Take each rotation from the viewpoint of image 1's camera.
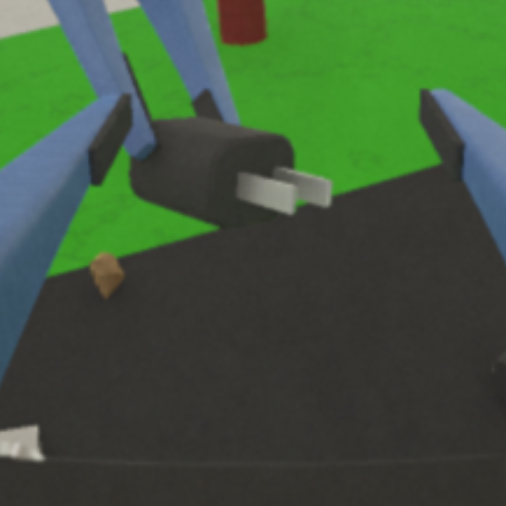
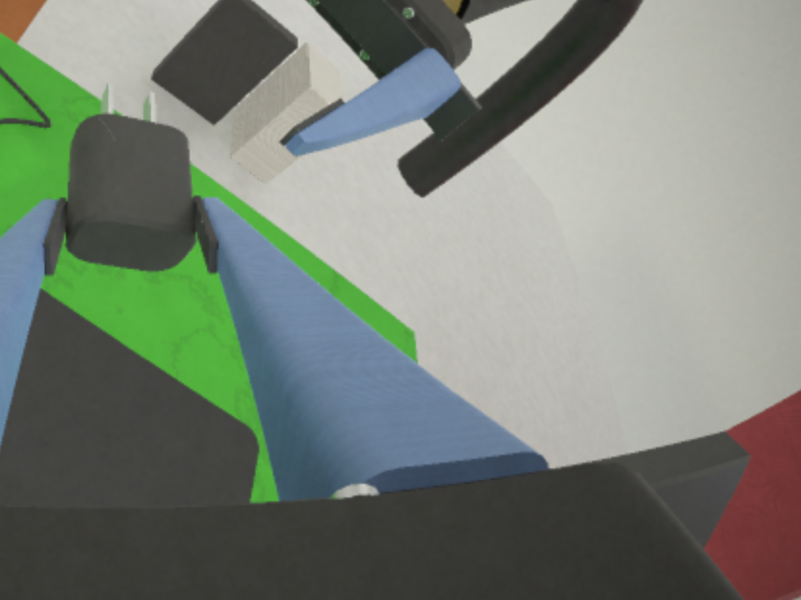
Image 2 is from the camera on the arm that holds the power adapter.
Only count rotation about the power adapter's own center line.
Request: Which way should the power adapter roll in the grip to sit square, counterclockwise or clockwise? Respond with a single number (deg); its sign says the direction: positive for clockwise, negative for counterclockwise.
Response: 19
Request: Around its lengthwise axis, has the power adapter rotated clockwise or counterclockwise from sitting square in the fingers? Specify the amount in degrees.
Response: Counterclockwise, 19°
